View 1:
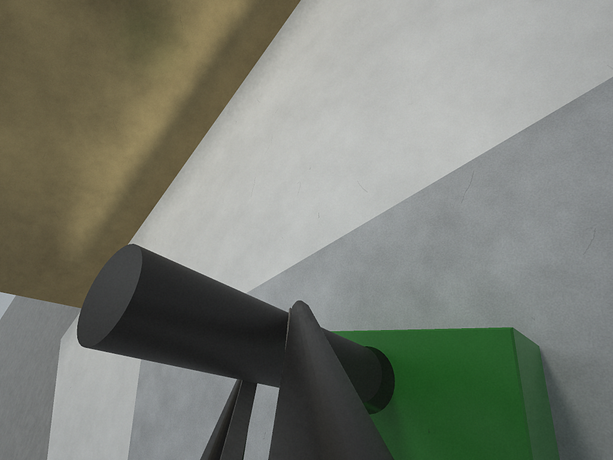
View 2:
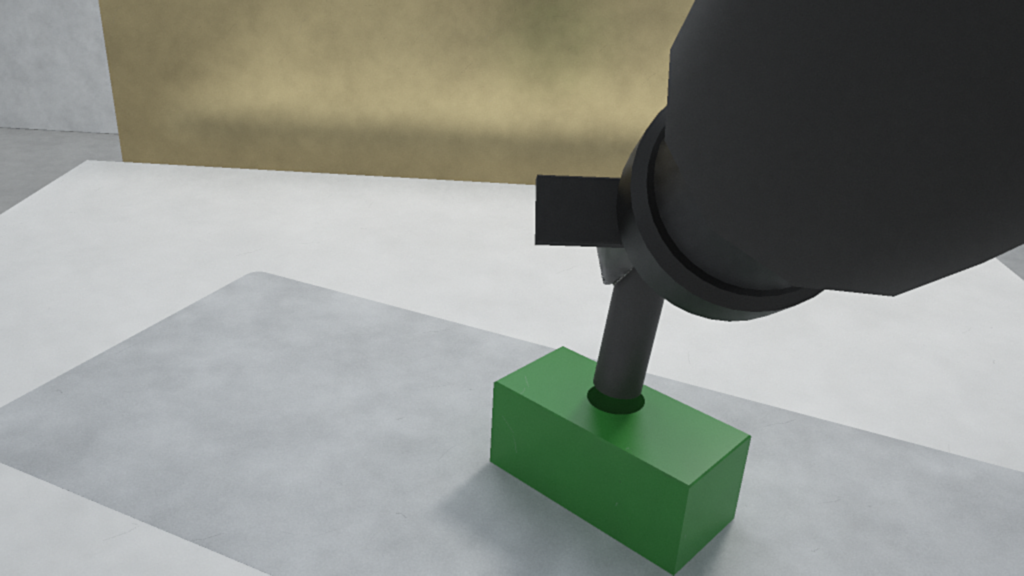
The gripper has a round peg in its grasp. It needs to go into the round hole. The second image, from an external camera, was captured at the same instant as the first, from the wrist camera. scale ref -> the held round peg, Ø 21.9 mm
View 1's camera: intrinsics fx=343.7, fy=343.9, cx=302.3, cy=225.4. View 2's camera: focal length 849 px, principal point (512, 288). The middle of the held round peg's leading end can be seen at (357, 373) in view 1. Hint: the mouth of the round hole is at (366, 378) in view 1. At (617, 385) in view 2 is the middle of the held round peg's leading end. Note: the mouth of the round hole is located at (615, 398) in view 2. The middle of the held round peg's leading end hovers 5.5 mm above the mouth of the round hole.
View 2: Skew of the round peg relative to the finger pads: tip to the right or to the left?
Left
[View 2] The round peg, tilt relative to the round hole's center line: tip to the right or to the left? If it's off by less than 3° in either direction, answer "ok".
Left
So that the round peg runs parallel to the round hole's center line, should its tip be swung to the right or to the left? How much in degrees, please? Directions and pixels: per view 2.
Right, 5°
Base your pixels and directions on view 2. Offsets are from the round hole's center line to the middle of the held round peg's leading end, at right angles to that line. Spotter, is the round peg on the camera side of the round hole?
No
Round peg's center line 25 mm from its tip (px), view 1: (322, 362)
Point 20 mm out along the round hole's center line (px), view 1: (337, 374)
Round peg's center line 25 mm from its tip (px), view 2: (628, 335)
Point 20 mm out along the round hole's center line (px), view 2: (620, 358)
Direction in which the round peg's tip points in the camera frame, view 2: [-0.15, 0.89, 0.42]
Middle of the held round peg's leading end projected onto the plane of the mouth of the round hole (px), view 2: (616, 395)
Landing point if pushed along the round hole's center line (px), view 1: (364, 374)
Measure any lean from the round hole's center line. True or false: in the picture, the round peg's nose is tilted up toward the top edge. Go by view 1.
False
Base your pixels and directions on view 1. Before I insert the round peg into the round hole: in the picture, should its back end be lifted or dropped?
Dropped
